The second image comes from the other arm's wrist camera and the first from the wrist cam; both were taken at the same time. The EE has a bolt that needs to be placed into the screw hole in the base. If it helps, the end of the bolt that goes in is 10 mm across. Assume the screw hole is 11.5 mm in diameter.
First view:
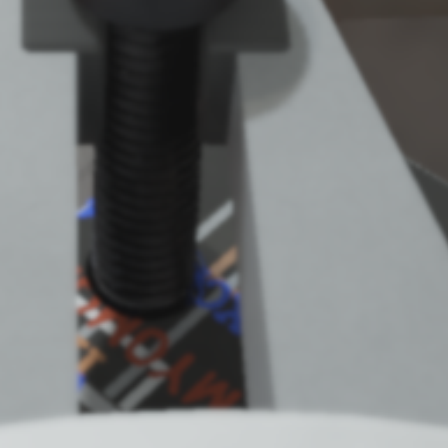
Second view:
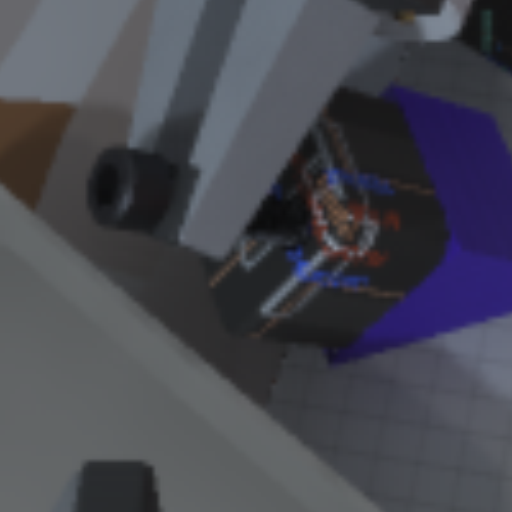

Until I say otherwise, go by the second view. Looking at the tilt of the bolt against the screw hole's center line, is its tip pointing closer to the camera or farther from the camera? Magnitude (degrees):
0.1° farther

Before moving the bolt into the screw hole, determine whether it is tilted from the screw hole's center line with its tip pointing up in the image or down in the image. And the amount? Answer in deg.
0.1° down
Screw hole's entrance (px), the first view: x=145, y=270
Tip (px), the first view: x=143, y=270
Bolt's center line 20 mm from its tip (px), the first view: x=148, y=115
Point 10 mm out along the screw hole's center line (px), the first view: x=147, y=195
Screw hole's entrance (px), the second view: x=295, y=224
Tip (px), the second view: x=294, y=223
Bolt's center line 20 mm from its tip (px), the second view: x=218, y=207
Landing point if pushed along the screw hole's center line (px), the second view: x=295, y=224
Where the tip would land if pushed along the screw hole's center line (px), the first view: x=143, y=271

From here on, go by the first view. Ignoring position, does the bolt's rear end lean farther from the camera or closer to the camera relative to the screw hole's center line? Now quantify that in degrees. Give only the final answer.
0.1° closer
